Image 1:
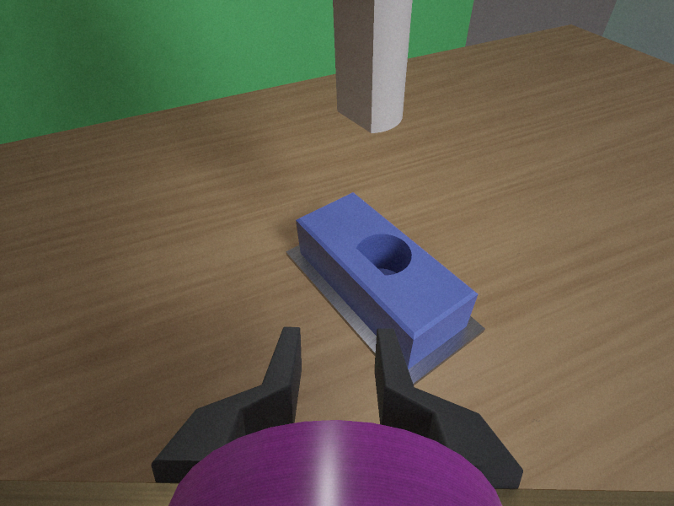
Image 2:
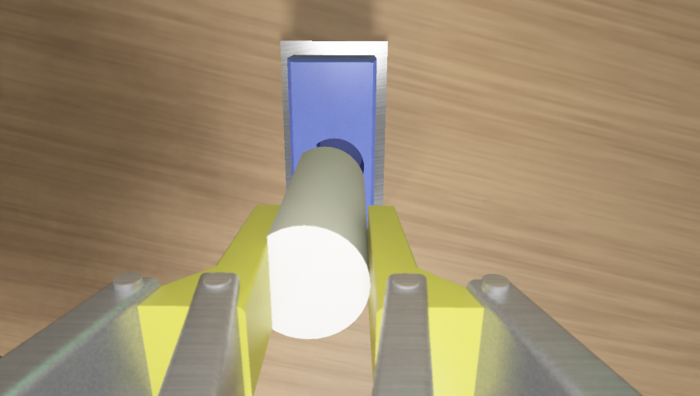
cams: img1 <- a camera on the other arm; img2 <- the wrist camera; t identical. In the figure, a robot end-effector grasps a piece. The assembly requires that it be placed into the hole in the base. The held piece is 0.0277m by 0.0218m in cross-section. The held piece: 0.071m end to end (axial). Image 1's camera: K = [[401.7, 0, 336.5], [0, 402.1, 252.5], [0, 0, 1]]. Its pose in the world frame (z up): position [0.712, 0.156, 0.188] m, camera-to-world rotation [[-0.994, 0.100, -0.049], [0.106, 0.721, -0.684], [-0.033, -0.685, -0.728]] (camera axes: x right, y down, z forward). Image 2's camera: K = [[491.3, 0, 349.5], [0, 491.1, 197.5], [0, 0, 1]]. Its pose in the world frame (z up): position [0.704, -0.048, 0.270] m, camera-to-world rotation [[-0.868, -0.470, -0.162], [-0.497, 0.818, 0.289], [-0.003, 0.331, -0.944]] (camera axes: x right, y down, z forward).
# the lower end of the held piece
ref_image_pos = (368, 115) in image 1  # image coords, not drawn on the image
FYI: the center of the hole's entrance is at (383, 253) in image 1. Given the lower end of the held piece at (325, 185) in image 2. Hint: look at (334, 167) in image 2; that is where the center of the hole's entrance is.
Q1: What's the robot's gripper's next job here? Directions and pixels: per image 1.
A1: Shift the piece 10 mm right and 10 mm closer to the camera. Then push it straight in.
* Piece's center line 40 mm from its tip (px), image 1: (370, 6)
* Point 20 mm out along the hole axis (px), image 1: (385, 225)
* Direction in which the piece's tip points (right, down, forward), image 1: [0.04, 0.68, 0.73]
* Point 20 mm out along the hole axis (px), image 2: (333, 179)
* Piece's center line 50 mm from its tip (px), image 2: (313, 244)
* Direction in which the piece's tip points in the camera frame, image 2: [0.01, -0.33, 0.94]
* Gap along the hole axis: 72 mm
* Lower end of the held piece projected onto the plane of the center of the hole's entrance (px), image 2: (332, 140)
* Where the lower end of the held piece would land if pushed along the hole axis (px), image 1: (365, 239)
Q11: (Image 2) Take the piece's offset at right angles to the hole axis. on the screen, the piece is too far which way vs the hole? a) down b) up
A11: b
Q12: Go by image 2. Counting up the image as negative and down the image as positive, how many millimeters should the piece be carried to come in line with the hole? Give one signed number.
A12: +14 mm
